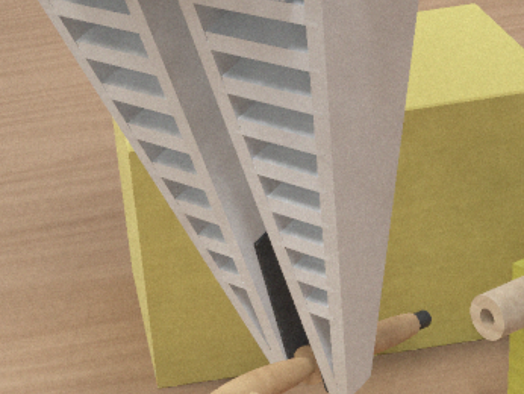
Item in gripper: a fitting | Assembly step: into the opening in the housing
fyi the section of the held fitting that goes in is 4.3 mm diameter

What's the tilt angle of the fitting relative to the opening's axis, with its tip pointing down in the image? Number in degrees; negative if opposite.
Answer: 1
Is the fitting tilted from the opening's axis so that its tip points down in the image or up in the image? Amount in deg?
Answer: 1° down
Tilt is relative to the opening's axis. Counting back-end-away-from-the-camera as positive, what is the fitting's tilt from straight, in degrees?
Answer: -16 degrees
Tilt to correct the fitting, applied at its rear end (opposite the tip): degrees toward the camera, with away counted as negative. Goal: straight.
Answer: -16°
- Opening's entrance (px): (487, 317)
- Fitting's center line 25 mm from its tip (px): (360, 344)
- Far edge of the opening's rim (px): (481, 320)
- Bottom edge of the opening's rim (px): (491, 327)
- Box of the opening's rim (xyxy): [480, 308, 494, 327]
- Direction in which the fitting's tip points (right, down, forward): [0.72, -0.32, 0.62]
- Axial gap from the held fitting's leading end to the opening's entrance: 15.9 mm
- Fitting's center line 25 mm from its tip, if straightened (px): (342, 354)
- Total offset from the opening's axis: 6.1 mm
